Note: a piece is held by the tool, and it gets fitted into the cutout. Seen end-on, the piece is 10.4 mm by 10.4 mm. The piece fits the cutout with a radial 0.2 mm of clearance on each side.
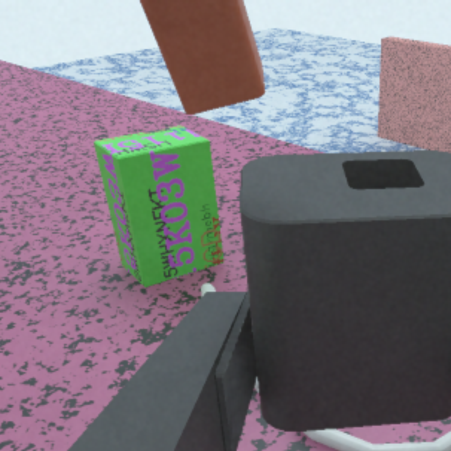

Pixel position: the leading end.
(225, 88)
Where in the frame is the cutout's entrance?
(382, 173)
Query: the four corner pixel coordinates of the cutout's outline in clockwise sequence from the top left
(340, 160), (411, 158), (426, 187), (349, 189)
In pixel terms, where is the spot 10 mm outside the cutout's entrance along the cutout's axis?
(385, 101)
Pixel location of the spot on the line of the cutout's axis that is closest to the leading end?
(386, 85)
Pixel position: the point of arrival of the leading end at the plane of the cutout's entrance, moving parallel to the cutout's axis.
(234, 178)
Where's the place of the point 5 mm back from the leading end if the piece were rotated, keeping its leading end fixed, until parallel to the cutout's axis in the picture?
(220, 45)
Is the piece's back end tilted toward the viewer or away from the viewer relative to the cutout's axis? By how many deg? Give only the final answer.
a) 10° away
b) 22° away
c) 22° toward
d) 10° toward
d
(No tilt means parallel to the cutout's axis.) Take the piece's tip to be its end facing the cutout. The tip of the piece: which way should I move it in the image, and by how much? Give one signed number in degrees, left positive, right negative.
12°
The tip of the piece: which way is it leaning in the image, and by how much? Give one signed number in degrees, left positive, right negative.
-12°
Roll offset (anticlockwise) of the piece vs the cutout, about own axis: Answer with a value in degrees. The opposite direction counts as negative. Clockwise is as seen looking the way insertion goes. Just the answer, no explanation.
0
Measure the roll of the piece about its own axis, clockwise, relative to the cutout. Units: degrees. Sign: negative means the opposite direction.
0
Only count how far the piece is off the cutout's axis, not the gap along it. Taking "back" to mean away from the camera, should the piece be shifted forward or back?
back
